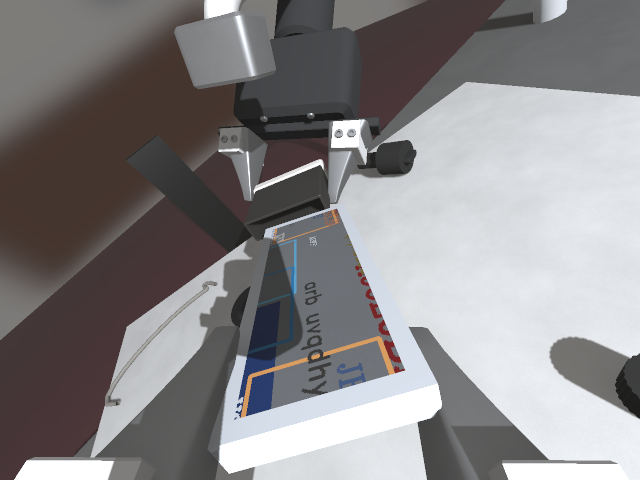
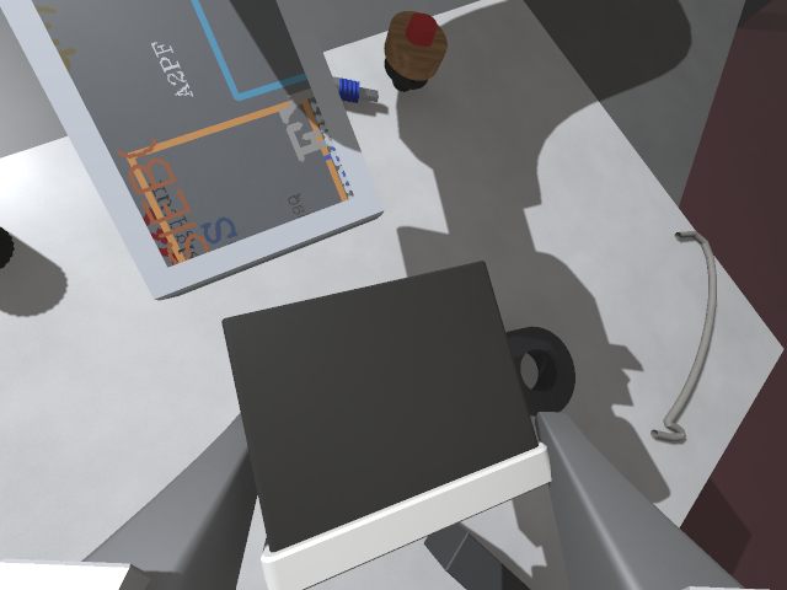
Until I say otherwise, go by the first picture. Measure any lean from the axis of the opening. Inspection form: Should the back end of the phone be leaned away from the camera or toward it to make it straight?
The back end should be leaned 16° away from the camera.

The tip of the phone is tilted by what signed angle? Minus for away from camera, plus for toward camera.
-16°

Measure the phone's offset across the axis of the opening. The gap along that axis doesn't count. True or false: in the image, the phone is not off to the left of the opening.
True

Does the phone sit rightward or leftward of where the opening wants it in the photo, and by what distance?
Rightward, 12.5 mm

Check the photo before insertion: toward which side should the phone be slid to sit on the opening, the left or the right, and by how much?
The left, 12.5 mm

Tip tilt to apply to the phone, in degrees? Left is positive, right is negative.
-2°

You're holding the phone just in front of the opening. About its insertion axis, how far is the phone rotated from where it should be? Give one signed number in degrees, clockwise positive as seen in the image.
+6°

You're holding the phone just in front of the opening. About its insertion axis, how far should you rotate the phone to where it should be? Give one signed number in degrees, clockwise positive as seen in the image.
-6°

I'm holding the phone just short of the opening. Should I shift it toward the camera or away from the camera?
I should shift it away from the camera.

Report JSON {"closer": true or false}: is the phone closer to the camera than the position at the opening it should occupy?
{"closer": true}

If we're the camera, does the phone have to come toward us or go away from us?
away from us

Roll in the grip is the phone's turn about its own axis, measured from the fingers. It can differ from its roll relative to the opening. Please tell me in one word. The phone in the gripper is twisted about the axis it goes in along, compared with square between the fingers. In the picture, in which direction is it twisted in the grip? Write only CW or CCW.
CCW

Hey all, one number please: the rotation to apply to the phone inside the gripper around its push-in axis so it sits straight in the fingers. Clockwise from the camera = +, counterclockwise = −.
18°
